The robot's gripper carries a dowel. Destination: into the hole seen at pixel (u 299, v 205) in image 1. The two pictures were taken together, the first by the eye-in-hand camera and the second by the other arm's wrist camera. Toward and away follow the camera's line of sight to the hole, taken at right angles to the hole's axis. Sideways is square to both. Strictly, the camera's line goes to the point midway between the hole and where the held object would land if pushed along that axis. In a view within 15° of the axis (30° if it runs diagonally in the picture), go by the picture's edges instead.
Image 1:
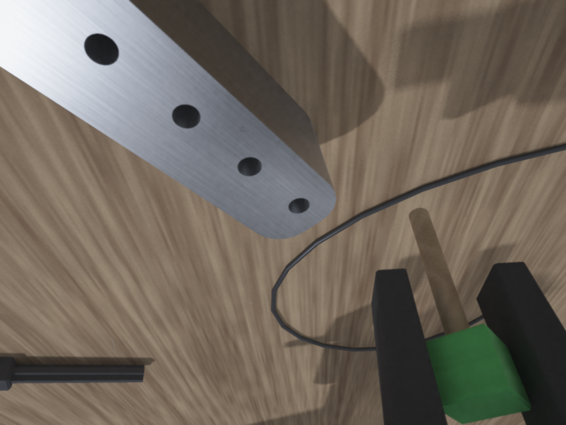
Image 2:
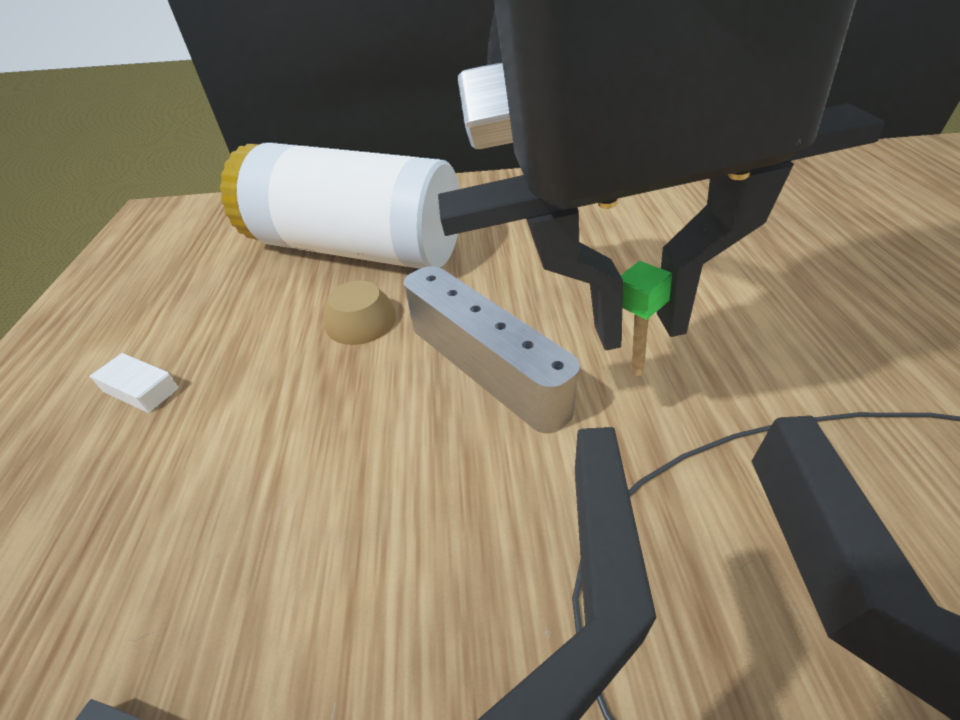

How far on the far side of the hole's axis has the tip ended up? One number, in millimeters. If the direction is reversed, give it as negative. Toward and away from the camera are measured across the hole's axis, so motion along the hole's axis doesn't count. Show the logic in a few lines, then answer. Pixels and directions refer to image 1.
Image 1: tip at (418, 213), hole at (299, 205)
Image 2: tip at (637, 371), hole at (557, 365)
Let g be the gap along the axis, d the offset away from image 1's camera, and s the offset to the right in image 1
s ≈ 26.6 mm
In image 1 it looks 9.0 mm out along the axis: 0.72 g + 0.68 d - 0.13 s = 9.0
In image 2 it looks 0.0 mm out along the axis: 0.7 g - 0.59 d + 0.39 s = 0.0
Solving: g = 0.3 mm, d = 18.0 mm
Answer: 18.0

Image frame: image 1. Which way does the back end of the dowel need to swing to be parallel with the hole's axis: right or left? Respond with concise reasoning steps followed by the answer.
Tip at (418, 213)
30 mm back along its center line: (453, 318)
If it were straight, that would be at (471, 316)
The difference has a component of 18.5 px left
At about 5.03 px/mm, that's 18.5 / 5.03 = 3.7 mm
Its back end leans asin(3.7 / 30) = 7° that way, so its tip points right
Answer: Right

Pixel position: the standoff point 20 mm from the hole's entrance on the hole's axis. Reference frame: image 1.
(315, 274)

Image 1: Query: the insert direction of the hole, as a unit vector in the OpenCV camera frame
[-0.14, -0.71, 0.69]

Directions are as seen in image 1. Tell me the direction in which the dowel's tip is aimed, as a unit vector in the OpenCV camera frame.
[-0.01, -0.73, 0.69]

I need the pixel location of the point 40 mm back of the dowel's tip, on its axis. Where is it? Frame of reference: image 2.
(642, 293)

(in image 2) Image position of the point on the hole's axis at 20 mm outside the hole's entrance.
(560, 328)

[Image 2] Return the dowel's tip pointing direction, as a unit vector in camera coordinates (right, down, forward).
[0.17, 0.70, 0.70]

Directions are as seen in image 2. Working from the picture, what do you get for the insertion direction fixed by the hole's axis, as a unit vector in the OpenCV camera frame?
[0.04, 0.71, 0.70]

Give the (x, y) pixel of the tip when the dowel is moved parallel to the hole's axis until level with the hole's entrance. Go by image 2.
(637, 372)

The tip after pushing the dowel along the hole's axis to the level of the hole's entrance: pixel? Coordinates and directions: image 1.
(417, 211)

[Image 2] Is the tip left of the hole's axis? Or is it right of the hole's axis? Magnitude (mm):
Right, 31.9 mm

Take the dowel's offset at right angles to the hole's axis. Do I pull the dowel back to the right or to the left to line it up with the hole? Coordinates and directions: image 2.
left

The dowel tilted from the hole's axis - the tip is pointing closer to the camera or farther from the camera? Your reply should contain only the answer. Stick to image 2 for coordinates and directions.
Farther

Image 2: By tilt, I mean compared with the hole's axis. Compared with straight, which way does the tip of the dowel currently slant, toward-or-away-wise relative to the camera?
Away from the camera
